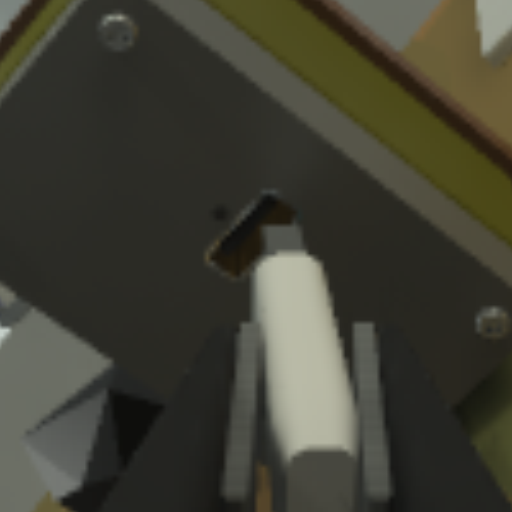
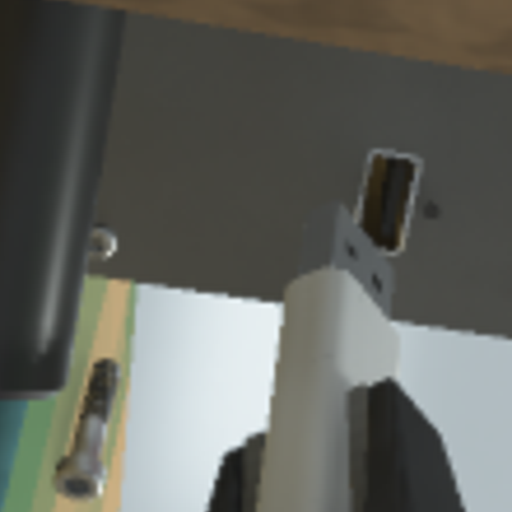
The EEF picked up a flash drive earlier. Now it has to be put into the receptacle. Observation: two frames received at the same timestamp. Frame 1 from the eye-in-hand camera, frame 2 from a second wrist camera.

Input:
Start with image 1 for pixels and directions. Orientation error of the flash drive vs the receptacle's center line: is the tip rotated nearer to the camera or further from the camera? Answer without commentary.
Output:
further
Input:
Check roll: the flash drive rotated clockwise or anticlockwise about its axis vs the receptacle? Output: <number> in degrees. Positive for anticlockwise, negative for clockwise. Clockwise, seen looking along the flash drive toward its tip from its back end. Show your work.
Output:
Across its tip, its midline runs from (263, 269) to (299, 267)
Matched to the receptacle, that would run from (267, 258) to (295, 278)
So it's rolled about 41° anticlockwise
So: 41
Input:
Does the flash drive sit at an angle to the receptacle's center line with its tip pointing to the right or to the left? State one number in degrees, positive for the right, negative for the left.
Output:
-4
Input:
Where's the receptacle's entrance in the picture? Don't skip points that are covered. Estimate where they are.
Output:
(252, 236)
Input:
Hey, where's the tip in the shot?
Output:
(281, 268)
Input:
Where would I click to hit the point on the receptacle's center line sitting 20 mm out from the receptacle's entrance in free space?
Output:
(246, 316)
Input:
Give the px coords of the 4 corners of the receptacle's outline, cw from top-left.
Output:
(268, 191), (299, 214), (237, 280), (206, 257)
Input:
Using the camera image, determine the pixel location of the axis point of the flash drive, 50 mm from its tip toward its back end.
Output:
(318, 486)
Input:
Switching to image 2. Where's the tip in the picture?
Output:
(350, 241)
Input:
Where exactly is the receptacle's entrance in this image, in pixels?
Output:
(385, 203)
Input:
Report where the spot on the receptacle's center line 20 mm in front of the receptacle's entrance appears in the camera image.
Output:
(382, 305)
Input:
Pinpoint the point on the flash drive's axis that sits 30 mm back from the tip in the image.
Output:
(332, 442)
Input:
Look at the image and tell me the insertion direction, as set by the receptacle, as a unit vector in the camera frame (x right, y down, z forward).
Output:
[0.00, -0.52, 0.85]
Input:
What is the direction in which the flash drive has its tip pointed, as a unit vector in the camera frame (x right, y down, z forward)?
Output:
[0.02, -0.62, 0.78]
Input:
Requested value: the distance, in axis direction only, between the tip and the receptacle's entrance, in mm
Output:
6.5 mm
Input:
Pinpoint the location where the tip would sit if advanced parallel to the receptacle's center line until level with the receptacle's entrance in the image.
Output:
(351, 210)
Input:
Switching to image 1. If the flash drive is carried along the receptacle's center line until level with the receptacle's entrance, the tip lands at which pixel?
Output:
(282, 244)
